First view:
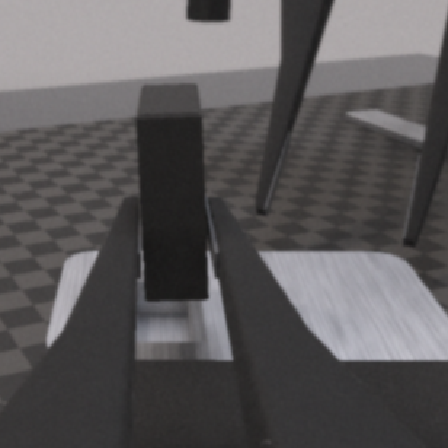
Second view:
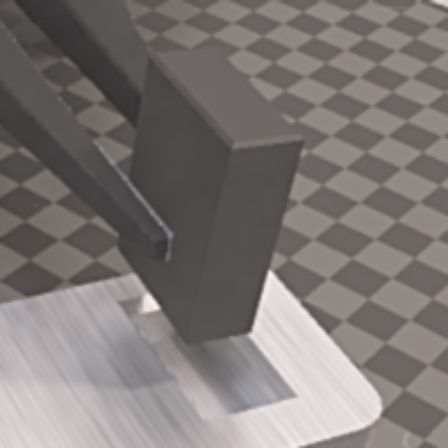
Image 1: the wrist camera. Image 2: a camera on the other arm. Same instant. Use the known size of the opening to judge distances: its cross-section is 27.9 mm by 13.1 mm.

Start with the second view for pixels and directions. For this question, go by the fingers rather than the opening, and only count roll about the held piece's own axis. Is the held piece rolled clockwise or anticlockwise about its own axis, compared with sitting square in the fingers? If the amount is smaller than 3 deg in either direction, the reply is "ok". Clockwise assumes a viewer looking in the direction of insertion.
ok
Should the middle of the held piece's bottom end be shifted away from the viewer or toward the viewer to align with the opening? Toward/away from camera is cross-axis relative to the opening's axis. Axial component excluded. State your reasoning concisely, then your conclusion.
The second view: lower end at (181, 292), opening at (205, 347)
The first view: lower end at (176, 271), opening at (159, 302)
Let g be the gap along the axis, d the offset away from the second view's camera, and s the offset to the right in the second view
s ≈ -5.4 mm
In the second view it looks 8.1 mm out along the axis: 0.78 g + 0.63 d + 0.01 s = 8.1
In the first view it looks 5.7 mm out along the axis: 0.9 g - 0.37 d + 0.24 s = 5.7
Solving: g = 8.7 mm, d = 2.2 mm
Answer: Toward
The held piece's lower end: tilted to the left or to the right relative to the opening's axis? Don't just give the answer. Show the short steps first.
Lower end at (181, 292)
30 mm back along its center line: (218, 123)
If it were straight, that would be at (209, 124)
The difference has a component of 8.4 px to the right
At about 6.94 px/mm, that's 8.4 / 6.94 = 1.2 mm
Its top leans asin(1.2 / 30) = 2° that way, so its lower end points to the left
Answer: Left
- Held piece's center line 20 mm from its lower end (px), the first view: (172, 172)
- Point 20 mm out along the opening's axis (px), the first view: (160, 207)
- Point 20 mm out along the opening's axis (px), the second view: (224, 247)
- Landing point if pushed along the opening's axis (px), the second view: (174, 334)
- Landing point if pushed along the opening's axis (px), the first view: (176, 313)
